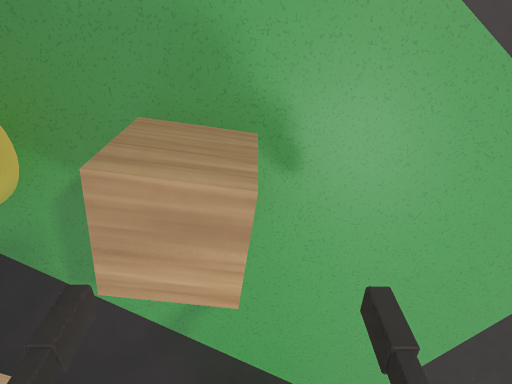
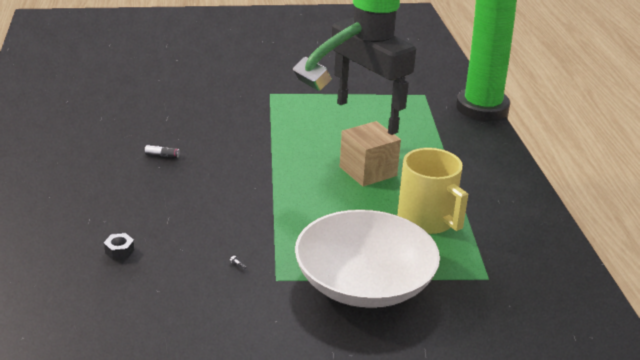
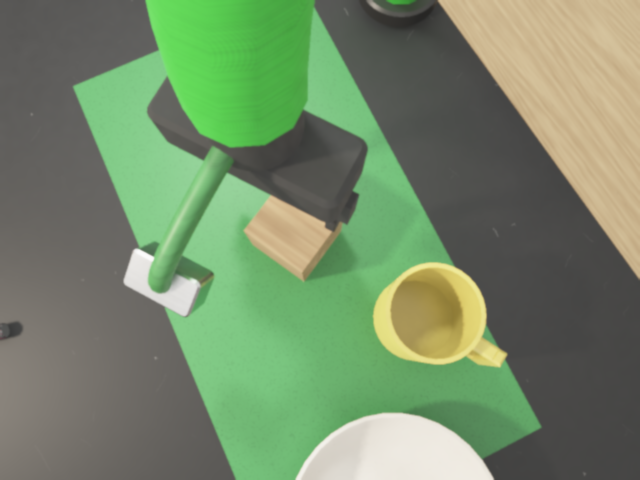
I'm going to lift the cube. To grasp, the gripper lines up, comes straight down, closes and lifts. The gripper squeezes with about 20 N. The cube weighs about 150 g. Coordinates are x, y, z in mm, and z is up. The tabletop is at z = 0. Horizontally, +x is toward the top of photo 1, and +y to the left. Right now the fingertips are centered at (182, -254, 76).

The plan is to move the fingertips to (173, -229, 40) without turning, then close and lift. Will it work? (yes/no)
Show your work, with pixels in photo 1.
Open fingertips: (84, 251) and (288, 252)
Their height above the table: 40 mm
Way in: clear.
The fingers overlap it by 23 mm from their tips.
Width at the pads: 63 mm
Once gripped, the pads press on it head-on.
Weight: about 150 g
Center of mass: (185, 206), 22 mm horizontally from the middle of where it's gripped
The pads can hold that.
Answer: yes

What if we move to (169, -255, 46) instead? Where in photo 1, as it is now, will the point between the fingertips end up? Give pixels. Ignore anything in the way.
(236, 268)

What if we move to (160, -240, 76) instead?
(198, 334)
